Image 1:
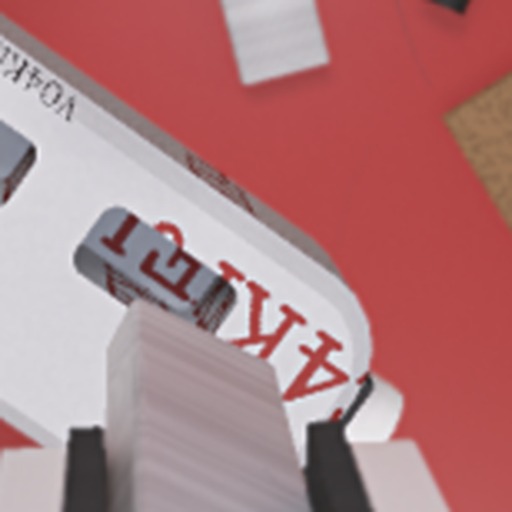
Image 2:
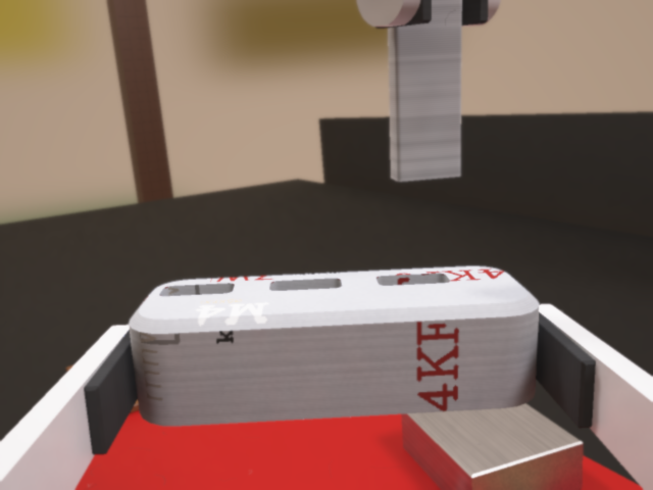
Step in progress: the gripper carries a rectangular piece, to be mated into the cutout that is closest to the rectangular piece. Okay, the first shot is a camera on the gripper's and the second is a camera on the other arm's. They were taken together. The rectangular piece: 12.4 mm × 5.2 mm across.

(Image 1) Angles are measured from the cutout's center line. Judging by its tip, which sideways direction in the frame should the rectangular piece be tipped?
Left

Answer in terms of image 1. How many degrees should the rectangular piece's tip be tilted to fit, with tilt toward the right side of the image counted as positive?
-2°

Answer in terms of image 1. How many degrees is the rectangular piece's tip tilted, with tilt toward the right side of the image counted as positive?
2°

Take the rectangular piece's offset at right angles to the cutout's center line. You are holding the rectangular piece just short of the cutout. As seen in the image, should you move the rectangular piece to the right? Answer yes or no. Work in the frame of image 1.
No

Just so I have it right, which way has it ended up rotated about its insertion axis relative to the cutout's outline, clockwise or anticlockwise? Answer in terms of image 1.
Anticlockwise

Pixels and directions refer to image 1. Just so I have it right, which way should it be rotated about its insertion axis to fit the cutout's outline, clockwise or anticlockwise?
Clockwise

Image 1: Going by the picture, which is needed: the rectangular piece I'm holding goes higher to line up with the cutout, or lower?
higher
